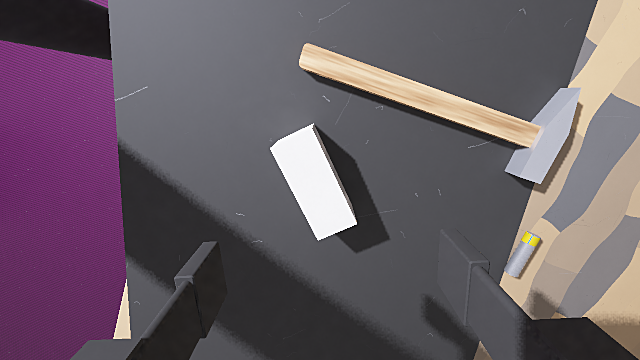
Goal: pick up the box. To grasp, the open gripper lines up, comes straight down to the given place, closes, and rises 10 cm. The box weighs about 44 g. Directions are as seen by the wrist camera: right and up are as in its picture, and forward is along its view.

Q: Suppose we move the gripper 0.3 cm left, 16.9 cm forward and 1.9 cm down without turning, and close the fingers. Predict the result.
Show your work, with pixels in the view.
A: Open fingertips: (276, 236) and (366, 231)
Their height above the table: 1.9 cm
Way in: clear.
The fingers overlap it by 2.9 cm from their tips.
They only catch its edge, so the first finger pushes it aside.
Answer: A finger catches its edge, and pushes it aside.
